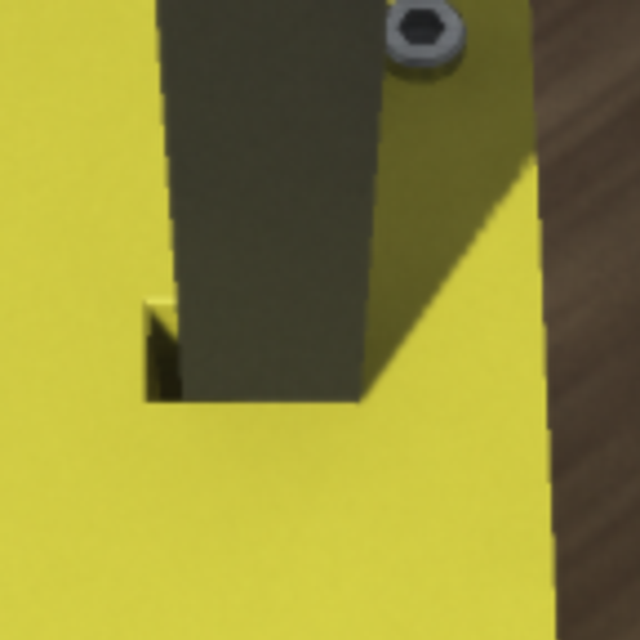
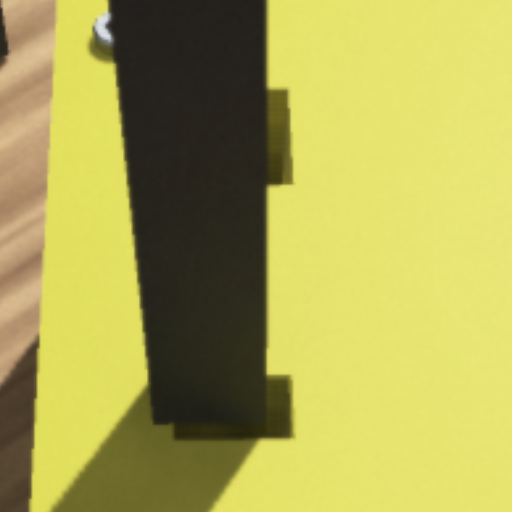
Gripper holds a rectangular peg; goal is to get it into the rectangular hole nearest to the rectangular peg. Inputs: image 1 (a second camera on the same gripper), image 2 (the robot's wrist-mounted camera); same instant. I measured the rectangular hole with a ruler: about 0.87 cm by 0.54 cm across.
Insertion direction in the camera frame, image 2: [0.00, 0.46, 0.89]
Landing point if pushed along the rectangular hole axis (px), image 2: x=209, y=400
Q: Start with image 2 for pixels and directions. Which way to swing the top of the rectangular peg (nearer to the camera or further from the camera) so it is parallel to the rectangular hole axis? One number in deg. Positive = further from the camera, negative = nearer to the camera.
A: -4.6
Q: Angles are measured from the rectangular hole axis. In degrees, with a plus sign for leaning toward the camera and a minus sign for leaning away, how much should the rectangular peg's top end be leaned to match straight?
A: +4.6°
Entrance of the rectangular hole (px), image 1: x=238, y=349
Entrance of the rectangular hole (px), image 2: x=231, y=407
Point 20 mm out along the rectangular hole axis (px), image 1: x=214, y=40
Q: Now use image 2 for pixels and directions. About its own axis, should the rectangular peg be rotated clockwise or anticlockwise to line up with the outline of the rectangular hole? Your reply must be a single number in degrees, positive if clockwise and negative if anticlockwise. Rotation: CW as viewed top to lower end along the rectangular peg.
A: -0.7
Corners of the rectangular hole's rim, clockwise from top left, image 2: x=172, y=378, x=289, y=376, x=291, y=437, x=172, y=438
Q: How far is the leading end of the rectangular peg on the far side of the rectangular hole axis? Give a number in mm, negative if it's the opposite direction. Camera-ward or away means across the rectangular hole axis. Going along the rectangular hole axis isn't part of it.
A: +0.6
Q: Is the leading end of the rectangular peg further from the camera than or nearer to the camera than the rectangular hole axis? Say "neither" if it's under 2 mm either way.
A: neither
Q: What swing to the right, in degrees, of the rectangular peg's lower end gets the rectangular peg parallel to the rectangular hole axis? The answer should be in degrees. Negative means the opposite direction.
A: -2.1
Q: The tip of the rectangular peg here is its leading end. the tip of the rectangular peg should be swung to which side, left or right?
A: left
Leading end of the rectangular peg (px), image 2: x=210, y=396
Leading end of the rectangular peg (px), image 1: x=272, y=353
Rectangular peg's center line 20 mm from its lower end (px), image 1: x=272, y=78
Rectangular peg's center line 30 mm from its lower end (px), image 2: x=191, y=45
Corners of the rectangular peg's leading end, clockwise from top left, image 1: x=184, y=304, x=360, y=307, x=360, y=403, x=182, y=400
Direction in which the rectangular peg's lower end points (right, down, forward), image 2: [0.04, 0.53, 0.85]
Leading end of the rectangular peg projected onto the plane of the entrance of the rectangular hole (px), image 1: x=272, y=360
